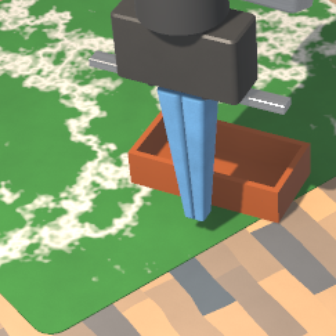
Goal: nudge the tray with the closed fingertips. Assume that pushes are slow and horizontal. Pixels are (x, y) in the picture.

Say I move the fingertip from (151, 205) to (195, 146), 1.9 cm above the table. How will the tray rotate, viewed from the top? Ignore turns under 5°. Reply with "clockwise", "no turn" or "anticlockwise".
clockwise
